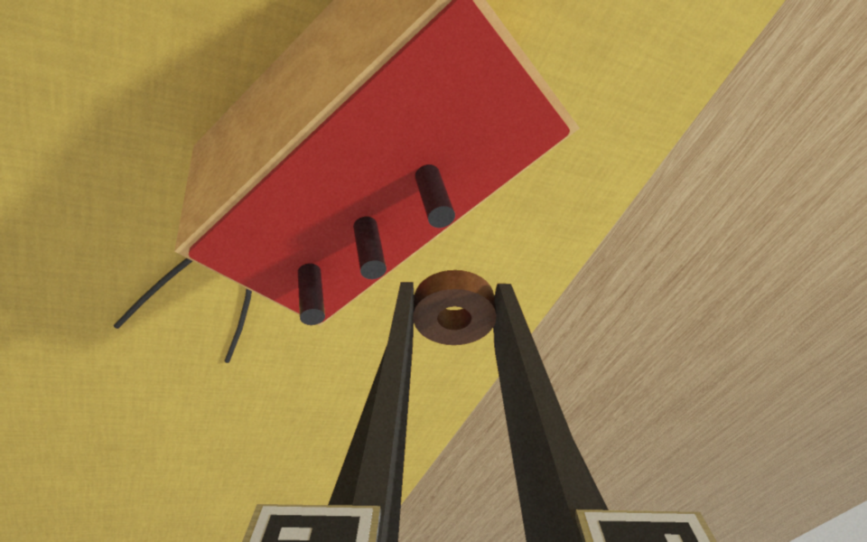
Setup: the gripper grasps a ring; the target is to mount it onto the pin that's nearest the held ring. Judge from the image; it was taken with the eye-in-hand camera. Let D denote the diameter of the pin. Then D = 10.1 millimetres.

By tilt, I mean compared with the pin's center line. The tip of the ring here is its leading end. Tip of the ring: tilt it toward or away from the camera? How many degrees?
Toward, 6°
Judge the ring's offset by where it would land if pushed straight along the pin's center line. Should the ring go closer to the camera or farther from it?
Closer
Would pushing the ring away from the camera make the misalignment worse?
Yes
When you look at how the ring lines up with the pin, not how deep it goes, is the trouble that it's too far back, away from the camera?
Yes
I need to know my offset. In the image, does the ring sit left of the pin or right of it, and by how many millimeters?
Left of it, 4.6 mm
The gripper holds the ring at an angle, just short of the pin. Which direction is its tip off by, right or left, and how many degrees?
Right, 11 degrees
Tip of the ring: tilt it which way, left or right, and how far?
11° to the left
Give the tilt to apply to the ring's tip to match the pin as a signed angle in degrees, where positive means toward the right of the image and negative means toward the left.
-11°
